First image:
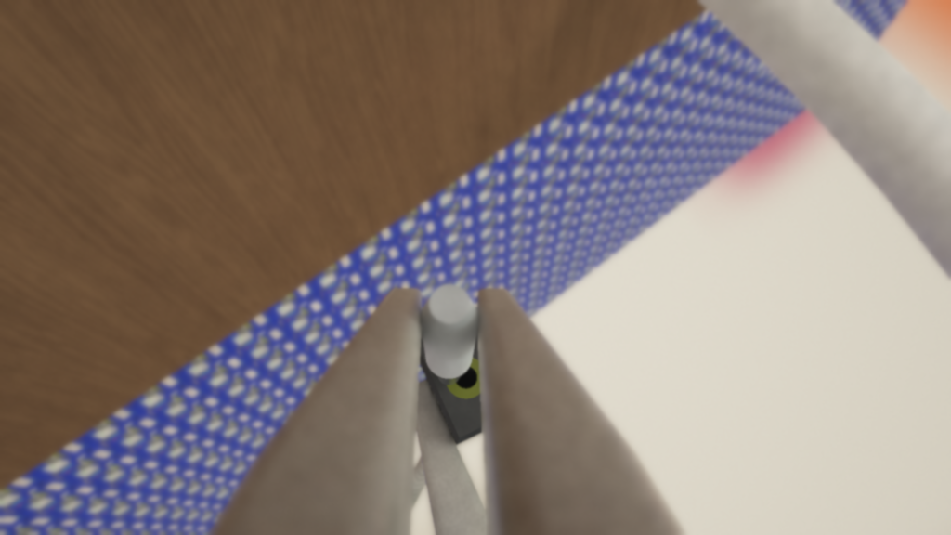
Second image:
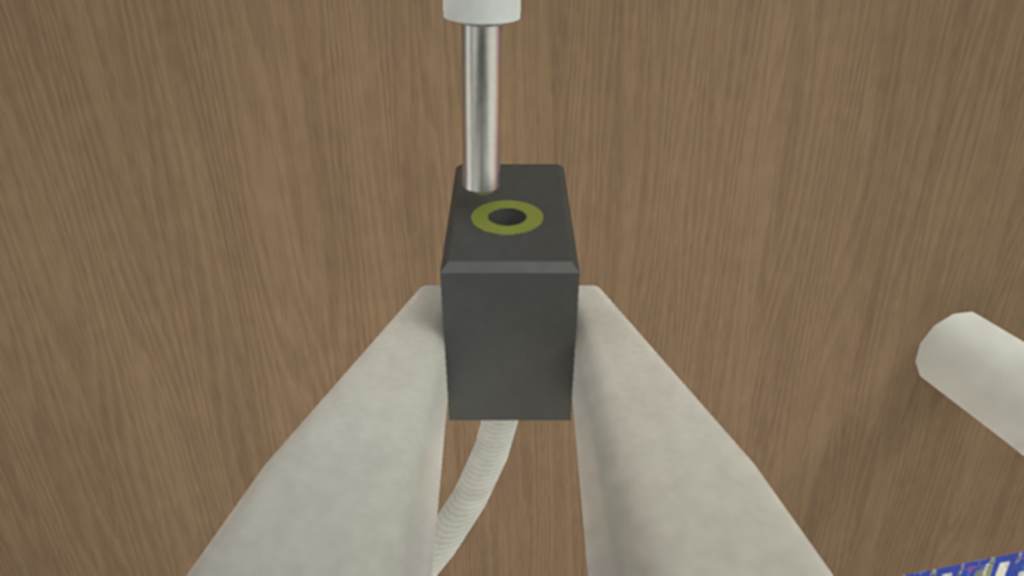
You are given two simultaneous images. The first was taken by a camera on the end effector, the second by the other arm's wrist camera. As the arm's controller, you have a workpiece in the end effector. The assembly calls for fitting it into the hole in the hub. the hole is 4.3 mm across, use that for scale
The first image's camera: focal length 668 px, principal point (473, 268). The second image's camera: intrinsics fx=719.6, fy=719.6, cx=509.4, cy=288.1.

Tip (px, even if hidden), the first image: (448, 374)
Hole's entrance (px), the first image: (466, 377)
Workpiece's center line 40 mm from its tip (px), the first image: (449, 320)
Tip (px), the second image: (481, 189)
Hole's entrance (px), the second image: (507, 217)
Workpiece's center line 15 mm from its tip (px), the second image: (481, 48)
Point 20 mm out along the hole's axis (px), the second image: (506, 27)
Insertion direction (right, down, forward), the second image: [0.00, 0.84, 0.55]
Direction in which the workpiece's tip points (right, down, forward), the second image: [-0.02, 0.86, 0.51]
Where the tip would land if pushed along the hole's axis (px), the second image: (481, 210)
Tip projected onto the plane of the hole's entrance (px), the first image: (448, 376)
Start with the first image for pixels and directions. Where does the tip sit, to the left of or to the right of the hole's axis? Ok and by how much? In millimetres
Left, 3.3 mm
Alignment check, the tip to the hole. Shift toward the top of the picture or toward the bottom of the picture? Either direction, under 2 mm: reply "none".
none
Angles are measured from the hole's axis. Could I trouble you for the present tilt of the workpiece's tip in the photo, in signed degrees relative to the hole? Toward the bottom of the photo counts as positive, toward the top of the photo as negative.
+3°
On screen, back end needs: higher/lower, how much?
Lower, 3°
